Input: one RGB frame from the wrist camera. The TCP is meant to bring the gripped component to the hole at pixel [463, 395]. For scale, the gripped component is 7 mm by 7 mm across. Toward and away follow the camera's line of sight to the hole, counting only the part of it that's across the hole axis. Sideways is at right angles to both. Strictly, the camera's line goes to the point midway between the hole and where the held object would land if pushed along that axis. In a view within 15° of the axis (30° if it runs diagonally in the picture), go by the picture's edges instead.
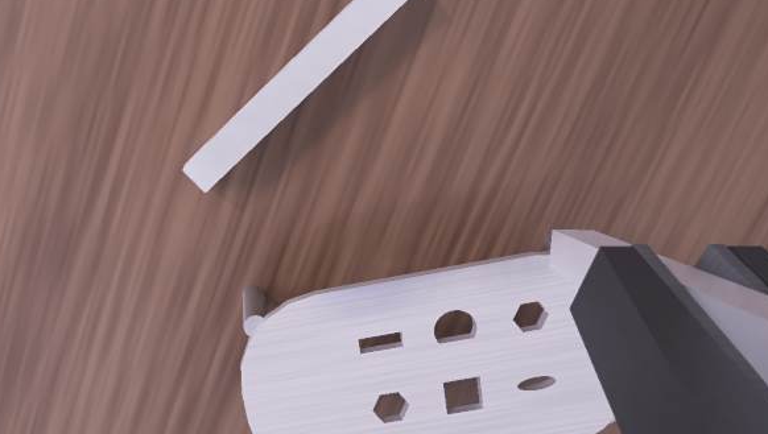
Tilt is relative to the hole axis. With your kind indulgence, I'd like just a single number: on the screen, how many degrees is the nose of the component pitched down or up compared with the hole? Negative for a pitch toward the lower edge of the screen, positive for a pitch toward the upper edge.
-1.7°
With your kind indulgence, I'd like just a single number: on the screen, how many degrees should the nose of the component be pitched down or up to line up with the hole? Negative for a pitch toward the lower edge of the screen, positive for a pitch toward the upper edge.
+1.7°
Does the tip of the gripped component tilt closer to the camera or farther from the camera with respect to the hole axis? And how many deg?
Farther, 4.4 degrees
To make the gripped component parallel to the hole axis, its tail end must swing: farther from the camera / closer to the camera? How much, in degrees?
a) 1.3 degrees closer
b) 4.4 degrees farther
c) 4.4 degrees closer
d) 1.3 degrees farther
b
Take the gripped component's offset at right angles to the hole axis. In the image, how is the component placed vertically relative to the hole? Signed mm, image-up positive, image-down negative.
+34.2 mm
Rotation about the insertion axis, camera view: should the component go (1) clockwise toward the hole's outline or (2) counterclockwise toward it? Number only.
2
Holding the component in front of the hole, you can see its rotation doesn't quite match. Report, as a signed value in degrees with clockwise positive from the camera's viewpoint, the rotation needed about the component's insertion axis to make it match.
-11.4 degrees
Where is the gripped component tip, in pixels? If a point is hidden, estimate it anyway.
(569, 248)
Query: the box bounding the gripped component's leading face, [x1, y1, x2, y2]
[550, 231, 589, 265]
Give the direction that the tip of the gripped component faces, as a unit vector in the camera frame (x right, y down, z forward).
[0.05, -0.16, 0.99]
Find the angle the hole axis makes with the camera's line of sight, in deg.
36.4 degrees
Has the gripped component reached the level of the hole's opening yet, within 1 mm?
No
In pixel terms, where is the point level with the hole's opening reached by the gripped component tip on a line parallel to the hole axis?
(544, 234)
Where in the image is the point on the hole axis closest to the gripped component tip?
(480, 420)
